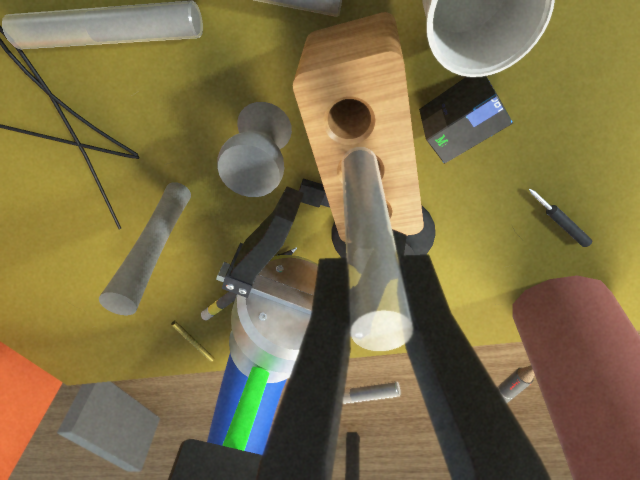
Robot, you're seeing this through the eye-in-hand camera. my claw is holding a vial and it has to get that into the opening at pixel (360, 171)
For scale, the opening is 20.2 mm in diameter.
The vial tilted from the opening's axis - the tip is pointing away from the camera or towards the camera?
Away
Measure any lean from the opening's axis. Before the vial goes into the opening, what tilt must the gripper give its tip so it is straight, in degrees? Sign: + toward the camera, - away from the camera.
+6°
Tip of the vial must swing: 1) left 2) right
2
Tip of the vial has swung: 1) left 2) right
1
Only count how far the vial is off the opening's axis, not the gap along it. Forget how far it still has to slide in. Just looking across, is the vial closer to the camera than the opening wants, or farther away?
closer
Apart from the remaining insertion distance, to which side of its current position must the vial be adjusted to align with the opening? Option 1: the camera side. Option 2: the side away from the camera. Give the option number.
2
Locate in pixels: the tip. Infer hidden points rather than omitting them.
[359, 162]
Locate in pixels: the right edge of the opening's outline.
[380, 171]
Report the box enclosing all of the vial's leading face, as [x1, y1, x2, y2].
[343, 147, 375, 176]
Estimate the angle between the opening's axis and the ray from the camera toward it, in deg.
34°
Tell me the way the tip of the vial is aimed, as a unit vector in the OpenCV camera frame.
[0.03, -0.61, 0.79]
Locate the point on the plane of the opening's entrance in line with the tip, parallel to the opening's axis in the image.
[359, 153]
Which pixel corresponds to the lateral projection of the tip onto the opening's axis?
[360, 180]
